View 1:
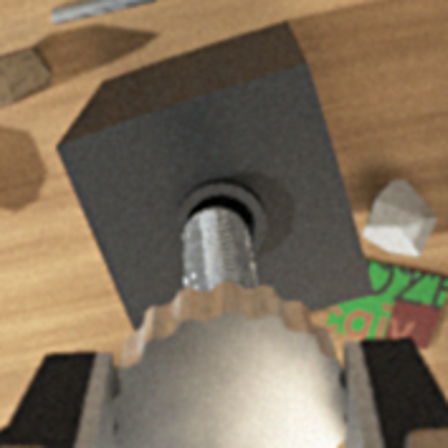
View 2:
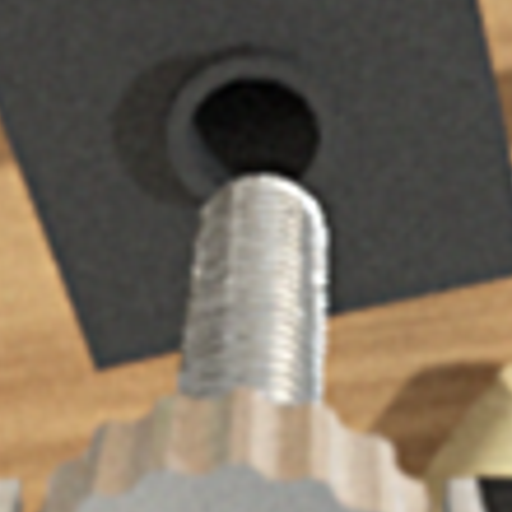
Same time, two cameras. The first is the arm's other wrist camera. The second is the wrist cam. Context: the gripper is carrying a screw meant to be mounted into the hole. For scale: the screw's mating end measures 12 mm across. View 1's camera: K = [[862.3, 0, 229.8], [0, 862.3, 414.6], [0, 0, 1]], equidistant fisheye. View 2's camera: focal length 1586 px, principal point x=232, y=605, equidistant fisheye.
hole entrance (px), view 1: x=221, y=227
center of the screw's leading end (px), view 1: x=215, y=238
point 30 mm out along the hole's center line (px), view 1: x=218, y=292
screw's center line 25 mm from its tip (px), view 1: x=220, y=298
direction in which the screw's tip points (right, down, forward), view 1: [-0.05, -0.55, 0.83]
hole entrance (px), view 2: x=253, y=137
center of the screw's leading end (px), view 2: x=261, y=230
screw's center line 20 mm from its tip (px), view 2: x=253, y=337
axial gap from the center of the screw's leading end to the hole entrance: 14.3 mm
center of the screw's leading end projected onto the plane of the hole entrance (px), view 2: x=258, y=166
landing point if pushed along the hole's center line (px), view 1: x=217, y=210
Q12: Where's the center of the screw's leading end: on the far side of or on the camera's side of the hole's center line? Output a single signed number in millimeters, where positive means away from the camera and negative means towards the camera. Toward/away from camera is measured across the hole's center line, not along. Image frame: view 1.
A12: -3.3
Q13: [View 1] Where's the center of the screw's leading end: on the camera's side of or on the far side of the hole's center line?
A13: camera's side
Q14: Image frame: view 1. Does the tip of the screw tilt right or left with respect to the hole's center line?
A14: left
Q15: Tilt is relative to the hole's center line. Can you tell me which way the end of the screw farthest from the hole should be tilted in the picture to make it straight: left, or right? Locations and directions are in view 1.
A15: Left
